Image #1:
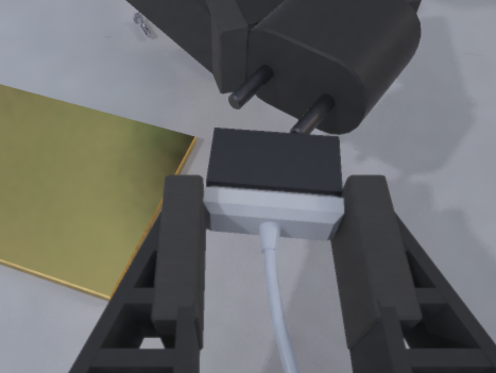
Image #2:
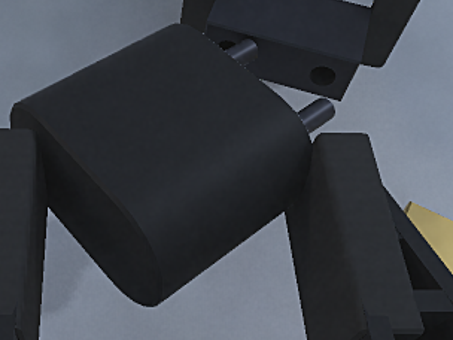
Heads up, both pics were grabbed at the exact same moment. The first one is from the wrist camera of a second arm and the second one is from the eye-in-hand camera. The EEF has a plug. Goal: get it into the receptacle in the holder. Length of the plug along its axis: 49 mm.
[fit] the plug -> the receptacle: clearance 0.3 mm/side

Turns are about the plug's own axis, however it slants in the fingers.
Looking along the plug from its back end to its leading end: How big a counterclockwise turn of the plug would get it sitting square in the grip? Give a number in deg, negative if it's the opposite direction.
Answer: 1.8
